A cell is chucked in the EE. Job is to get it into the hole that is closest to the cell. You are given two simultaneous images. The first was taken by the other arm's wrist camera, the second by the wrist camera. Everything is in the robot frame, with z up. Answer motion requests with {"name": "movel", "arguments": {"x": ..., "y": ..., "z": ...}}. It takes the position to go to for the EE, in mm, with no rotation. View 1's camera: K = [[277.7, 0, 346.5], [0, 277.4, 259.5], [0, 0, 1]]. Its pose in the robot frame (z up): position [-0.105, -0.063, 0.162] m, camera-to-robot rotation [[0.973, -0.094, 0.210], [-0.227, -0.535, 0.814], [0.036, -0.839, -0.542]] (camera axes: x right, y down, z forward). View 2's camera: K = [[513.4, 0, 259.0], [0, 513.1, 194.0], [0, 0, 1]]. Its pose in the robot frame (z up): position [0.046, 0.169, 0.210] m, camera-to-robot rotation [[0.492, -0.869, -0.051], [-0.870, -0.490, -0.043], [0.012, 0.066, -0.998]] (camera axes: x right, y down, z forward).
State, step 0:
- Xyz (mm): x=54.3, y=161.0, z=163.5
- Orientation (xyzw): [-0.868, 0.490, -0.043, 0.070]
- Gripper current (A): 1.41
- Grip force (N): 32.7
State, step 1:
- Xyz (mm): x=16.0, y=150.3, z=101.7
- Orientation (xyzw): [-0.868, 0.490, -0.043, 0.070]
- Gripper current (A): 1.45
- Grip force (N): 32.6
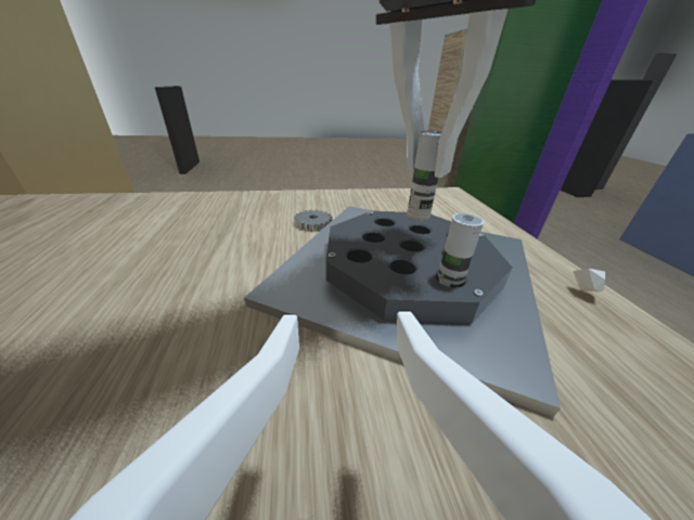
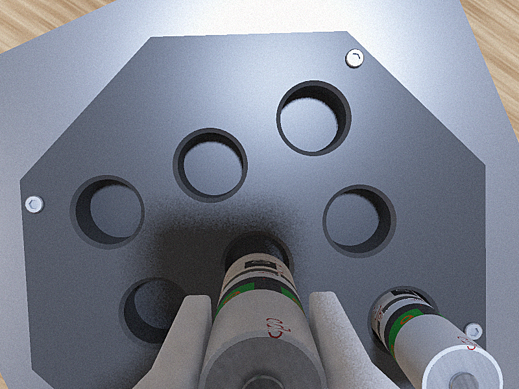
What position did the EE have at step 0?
x=54.3, y=161.0, z=163.5

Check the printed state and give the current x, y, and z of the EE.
x=16.0, y=150.3, z=101.7

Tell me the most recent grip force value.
32.6 N

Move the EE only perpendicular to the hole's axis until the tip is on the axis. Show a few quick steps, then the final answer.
Now at x=16.0, y=150.3, z=101.7
Move by x=-0.3, y=0.0, z=0.0
x: 16.0 - 0.3 = 15.7
y: 150.3 + 0.0 = 150.3
z: 101.7 + 0.0 = 101.7
Answer: {"name": "movel", "arguments": {"x": 15.7, "y": 150.3, "z": 101.7}}
